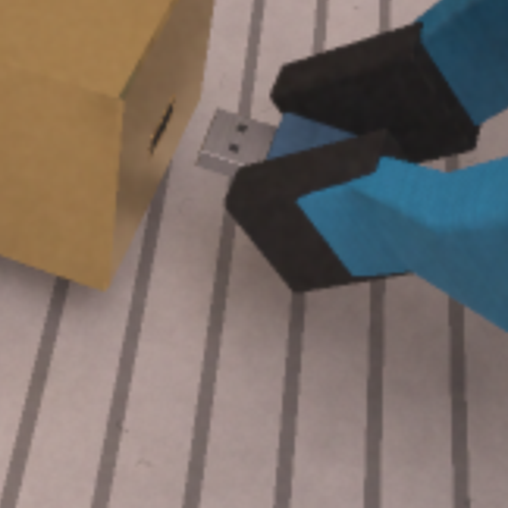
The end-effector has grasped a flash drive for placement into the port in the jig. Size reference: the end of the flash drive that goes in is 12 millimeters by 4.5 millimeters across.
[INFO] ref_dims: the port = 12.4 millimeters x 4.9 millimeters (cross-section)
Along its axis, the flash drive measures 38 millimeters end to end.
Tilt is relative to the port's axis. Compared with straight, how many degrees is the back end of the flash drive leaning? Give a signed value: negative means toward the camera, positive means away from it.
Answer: +5°

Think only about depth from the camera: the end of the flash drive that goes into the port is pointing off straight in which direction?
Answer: Toward the camera
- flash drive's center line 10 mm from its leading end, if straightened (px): [257, 152]
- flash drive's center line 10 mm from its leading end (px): [257, 153]

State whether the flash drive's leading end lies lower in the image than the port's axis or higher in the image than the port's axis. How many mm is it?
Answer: 1 mm higher
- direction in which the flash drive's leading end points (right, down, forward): [-0.94, -0.32, 0.14]
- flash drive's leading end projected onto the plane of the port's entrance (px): [157, 120]
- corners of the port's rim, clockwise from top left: [173, 96], [171, 113], [150, 156], [152, 139]

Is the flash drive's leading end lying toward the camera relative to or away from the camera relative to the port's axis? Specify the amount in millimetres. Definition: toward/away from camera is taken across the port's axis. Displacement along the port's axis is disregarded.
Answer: Can't tell exactly from this view: probably between 17 mm toward and 2 mm toward. I'd look again from closer, or from another side.
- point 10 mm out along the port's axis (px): [211, 141]
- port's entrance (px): [162, 126]
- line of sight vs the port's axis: 80°
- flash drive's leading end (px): [206, 136]
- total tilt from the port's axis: 5°
